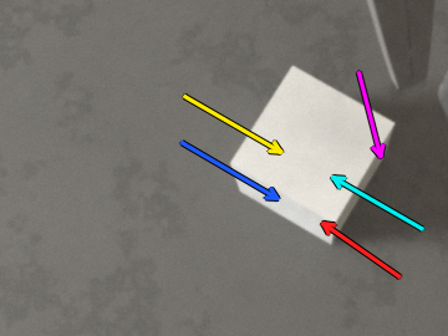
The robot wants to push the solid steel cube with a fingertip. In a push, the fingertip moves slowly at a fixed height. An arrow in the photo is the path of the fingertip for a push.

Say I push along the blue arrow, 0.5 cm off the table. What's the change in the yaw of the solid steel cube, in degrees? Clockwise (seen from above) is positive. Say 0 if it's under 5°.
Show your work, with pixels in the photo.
The push goes from [182, 142] to [277, 198].
In the photo, it goes mostly right.
The center of mass is at [312, 159]. Projected to the push's height, it's at [312, 170].
The push's line passes below the center of mass.
Pushing right, below the center of mass, turns it counterclockwise.
Answer: -24
